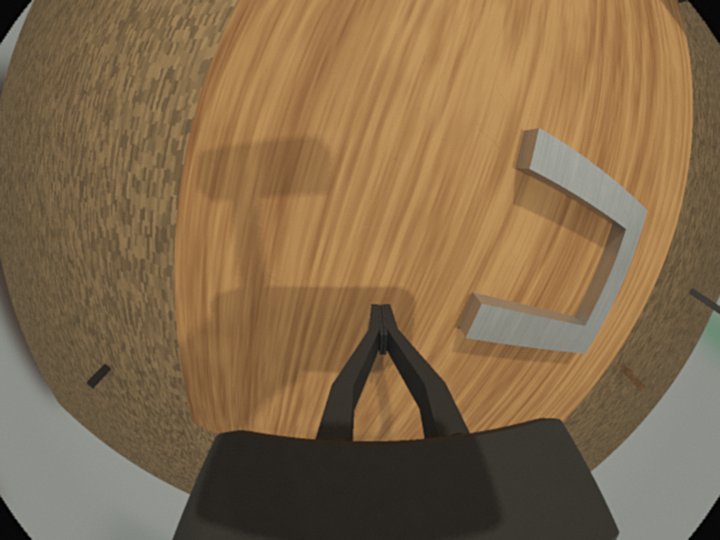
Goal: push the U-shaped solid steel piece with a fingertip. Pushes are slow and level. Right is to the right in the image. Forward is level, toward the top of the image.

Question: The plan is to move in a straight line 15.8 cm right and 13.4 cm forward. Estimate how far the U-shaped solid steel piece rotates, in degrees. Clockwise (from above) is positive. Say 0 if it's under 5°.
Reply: 28
